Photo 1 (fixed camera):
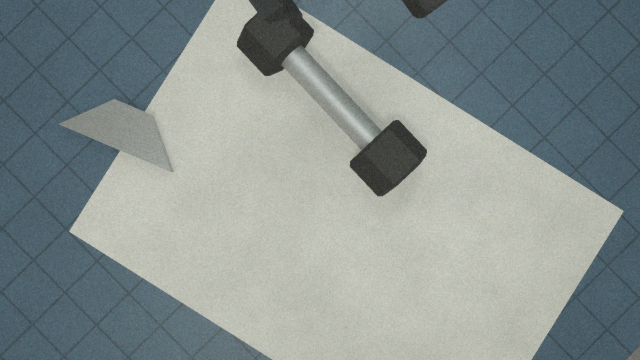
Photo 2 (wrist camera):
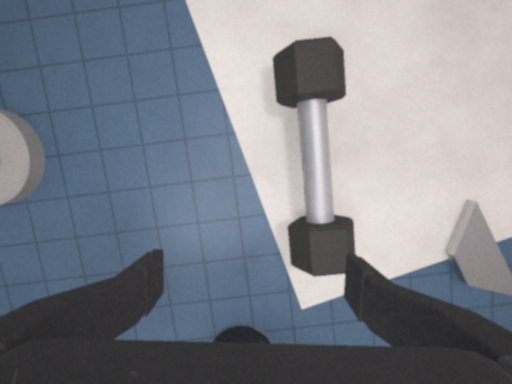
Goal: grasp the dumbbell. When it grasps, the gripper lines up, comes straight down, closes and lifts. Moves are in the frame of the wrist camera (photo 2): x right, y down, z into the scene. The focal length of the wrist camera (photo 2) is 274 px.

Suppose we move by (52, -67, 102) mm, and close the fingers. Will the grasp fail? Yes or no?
No

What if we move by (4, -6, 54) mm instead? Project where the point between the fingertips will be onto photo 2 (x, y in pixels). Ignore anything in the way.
(260, 241)

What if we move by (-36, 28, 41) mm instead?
(199, 297)

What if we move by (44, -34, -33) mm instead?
(369, 209)
